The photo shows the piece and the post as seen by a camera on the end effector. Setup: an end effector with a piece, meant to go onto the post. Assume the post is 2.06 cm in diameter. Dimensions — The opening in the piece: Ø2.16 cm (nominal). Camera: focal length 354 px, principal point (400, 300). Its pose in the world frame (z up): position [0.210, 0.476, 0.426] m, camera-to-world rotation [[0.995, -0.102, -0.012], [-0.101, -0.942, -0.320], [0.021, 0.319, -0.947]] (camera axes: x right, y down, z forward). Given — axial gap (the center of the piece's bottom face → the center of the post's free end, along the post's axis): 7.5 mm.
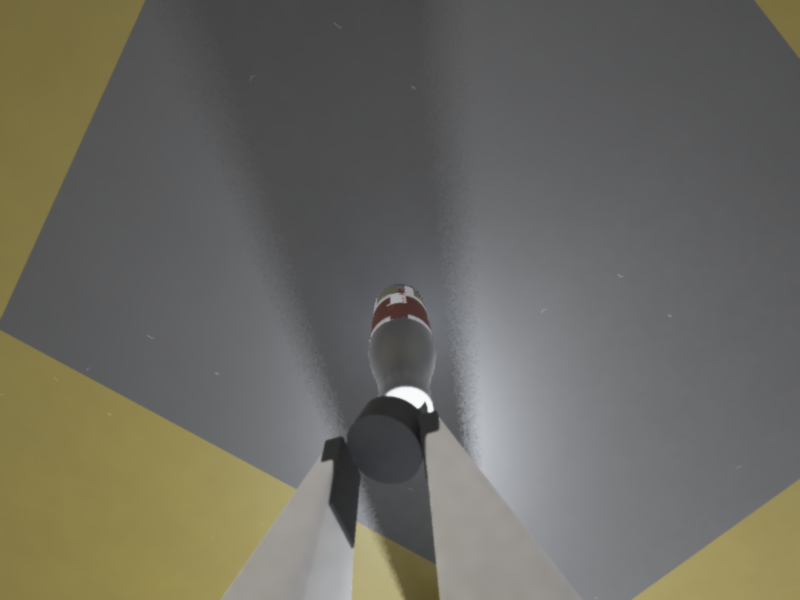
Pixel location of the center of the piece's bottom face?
(393, 427)

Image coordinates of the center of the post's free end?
(405, 411)

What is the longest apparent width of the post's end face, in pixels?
53 px

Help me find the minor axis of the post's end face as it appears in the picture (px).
45 px

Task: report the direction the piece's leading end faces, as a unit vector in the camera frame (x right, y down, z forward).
[0.27, -0.25, 0.93]

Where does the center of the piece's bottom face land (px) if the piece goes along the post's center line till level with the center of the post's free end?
(393, 414)

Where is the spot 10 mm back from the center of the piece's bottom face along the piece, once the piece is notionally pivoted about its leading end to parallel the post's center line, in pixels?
(394, 448)

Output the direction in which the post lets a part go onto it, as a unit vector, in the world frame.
[0.00, 0.00, -1.00]

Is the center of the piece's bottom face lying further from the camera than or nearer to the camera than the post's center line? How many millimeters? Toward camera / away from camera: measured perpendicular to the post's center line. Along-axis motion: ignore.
Further, 1.1 mm

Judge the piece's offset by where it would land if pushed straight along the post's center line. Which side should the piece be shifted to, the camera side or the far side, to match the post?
The camera side, 1.1 mm.

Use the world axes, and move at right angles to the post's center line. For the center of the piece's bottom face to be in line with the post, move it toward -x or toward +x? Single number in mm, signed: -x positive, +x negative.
-4.5

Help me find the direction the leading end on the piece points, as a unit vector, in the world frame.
[0.28, -0.09, -0.96]

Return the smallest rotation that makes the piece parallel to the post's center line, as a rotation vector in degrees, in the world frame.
[5, 16, 0]
